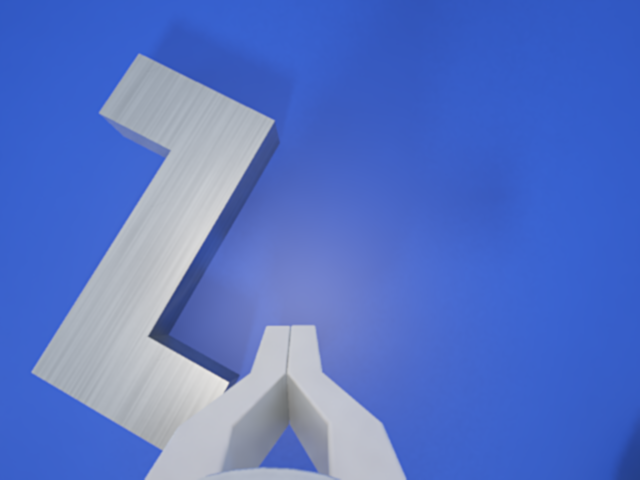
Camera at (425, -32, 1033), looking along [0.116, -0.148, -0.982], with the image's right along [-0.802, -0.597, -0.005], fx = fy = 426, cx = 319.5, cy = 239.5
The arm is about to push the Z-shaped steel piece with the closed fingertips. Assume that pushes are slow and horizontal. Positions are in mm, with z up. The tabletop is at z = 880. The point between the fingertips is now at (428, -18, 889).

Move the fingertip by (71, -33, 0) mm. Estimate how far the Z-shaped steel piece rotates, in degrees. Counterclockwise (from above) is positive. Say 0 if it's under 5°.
25
